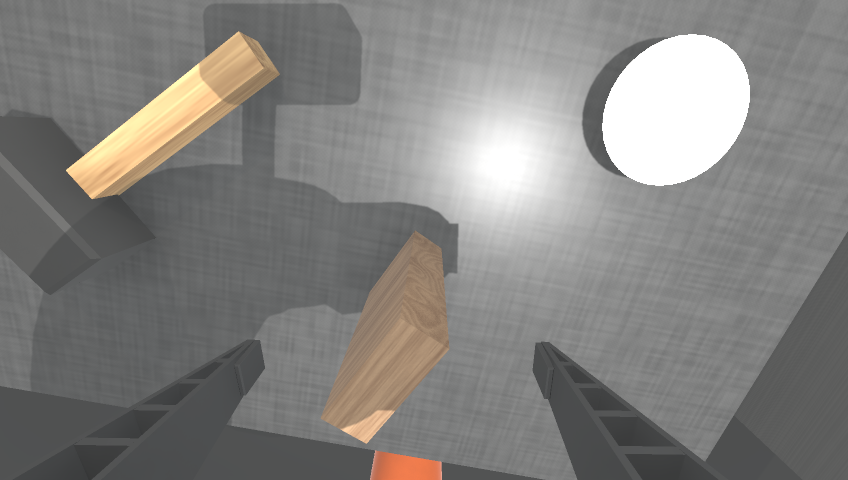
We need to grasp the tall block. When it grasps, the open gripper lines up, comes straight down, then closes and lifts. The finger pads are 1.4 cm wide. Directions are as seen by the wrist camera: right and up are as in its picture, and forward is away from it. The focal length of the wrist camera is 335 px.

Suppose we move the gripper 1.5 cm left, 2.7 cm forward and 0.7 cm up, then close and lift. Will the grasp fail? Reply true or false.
false

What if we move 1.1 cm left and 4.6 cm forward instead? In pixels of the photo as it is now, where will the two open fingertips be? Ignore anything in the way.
(283, 325) and (485, 326)

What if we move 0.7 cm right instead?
(281, 353) and (552, 356)

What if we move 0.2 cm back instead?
(261, 355) and (535, 357)

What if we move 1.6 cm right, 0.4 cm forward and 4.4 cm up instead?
(305, 245) and (568, 245)

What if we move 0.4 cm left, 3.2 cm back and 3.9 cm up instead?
(201, 264) and (557, 265)

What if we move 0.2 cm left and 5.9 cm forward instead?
(307, 319) and (495, 320)

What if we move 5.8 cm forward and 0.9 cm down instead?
(311, 334) and (500, 336)
